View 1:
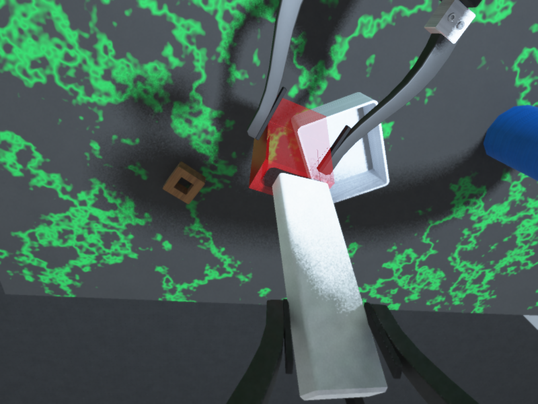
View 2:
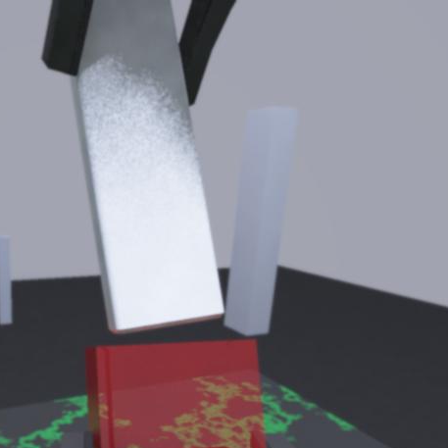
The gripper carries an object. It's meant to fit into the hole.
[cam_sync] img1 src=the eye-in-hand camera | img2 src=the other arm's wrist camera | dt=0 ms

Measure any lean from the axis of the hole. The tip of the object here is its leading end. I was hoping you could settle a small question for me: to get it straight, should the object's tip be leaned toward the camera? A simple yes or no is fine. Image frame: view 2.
Yes

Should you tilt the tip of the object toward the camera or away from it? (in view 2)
toward

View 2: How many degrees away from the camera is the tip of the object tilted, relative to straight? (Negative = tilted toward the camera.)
6°

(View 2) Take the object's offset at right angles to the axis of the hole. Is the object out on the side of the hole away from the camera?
No

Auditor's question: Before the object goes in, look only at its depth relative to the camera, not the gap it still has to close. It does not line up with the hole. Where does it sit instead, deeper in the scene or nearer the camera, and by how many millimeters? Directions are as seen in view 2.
Nearer the camera, 9 mm

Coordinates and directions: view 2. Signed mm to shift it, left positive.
1 mm

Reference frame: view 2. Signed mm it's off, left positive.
-1 mm

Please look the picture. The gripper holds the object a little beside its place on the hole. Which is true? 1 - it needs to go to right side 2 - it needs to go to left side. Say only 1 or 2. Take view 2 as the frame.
2

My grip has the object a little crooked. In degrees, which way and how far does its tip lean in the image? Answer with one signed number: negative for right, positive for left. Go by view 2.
-5°
